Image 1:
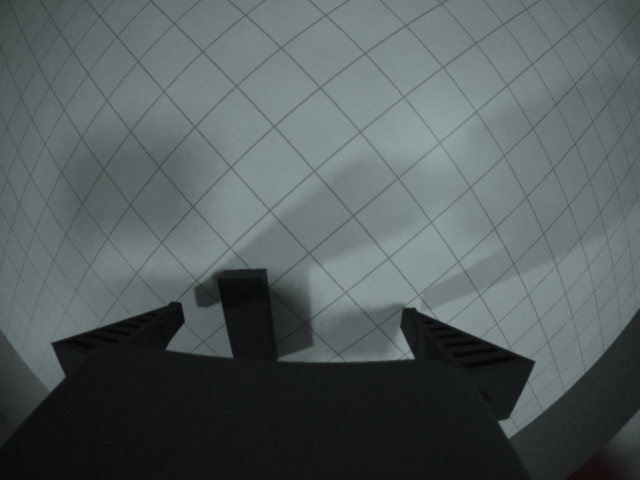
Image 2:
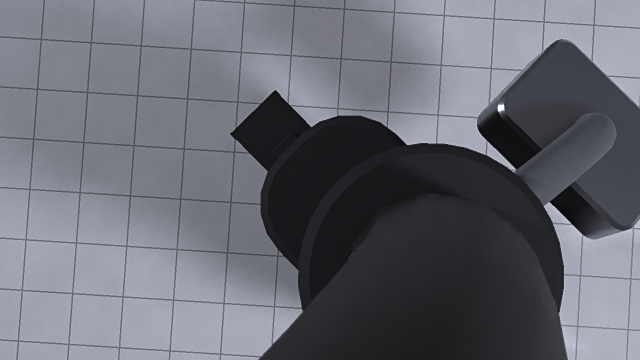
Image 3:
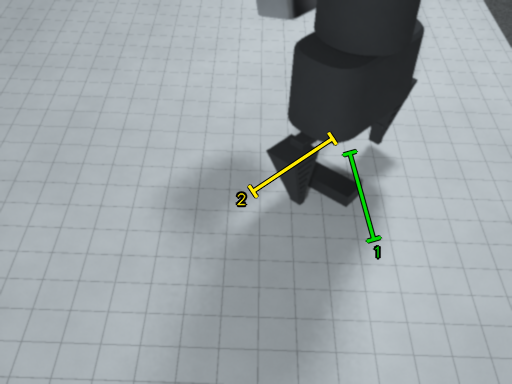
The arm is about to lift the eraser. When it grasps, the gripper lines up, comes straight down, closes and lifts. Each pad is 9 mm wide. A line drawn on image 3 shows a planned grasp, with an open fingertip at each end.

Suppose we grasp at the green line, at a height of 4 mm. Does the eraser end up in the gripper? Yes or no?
No

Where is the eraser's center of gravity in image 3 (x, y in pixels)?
(328, 182)
